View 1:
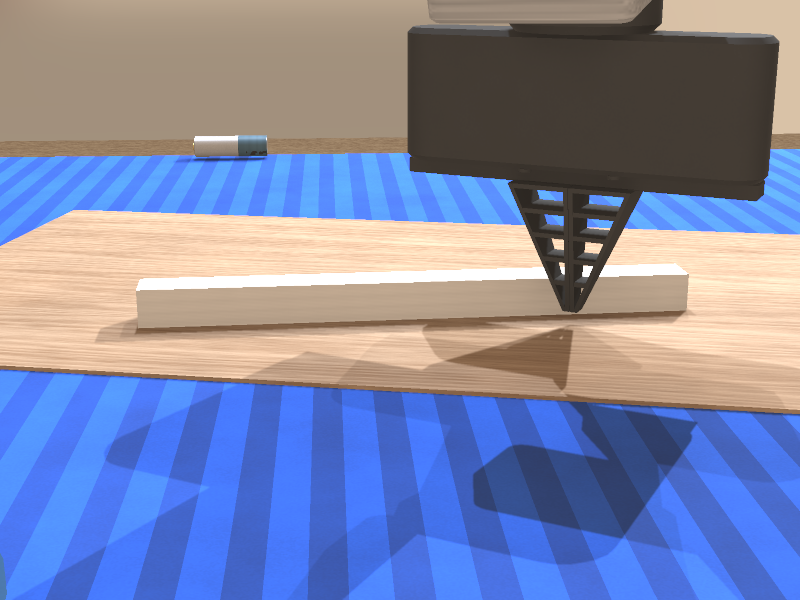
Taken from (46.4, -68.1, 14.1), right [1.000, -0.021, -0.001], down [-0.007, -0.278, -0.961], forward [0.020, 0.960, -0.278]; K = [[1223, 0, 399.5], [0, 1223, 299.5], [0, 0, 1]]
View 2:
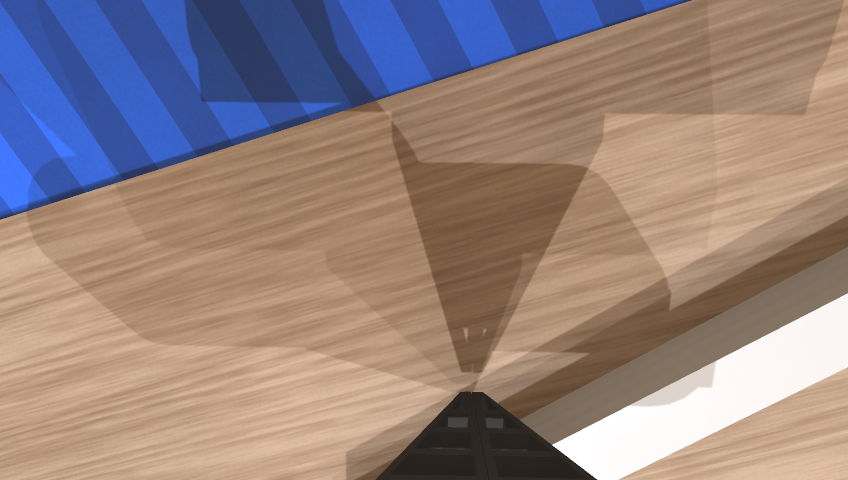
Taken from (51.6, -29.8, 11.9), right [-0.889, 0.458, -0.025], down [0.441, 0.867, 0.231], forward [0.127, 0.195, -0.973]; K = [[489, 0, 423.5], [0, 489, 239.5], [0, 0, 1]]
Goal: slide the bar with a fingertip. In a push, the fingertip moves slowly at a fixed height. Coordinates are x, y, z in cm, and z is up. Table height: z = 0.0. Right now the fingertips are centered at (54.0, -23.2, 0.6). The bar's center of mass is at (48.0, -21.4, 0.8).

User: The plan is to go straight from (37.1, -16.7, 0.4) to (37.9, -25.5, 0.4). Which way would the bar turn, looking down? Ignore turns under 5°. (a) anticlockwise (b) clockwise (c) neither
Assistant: a
